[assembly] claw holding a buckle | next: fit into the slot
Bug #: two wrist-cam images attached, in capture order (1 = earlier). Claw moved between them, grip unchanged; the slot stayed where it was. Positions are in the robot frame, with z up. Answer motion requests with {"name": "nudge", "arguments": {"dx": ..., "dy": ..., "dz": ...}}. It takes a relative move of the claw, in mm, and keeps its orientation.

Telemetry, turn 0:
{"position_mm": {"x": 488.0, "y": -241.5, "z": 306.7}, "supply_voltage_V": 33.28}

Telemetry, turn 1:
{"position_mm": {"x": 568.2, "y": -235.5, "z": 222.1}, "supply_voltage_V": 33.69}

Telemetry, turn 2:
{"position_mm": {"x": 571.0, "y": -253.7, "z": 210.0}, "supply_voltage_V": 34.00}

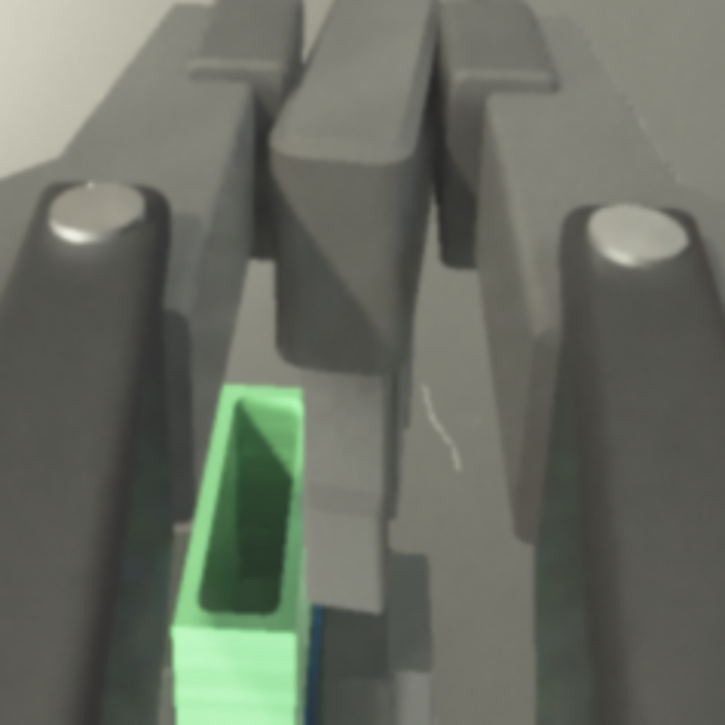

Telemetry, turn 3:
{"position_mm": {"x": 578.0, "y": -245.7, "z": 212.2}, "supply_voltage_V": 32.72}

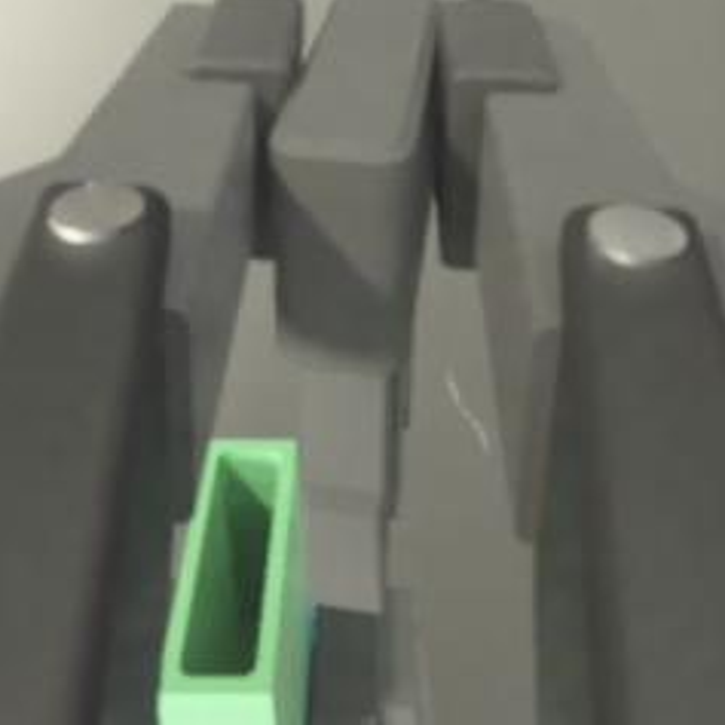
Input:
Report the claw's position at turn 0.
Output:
{"x": 488.0, "y": -241.5, "z": 306.7}

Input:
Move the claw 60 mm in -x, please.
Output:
{"name": "nudge", "arguments": {"dx": -60.0, "dy": 0.0, "dz": 0.0}}
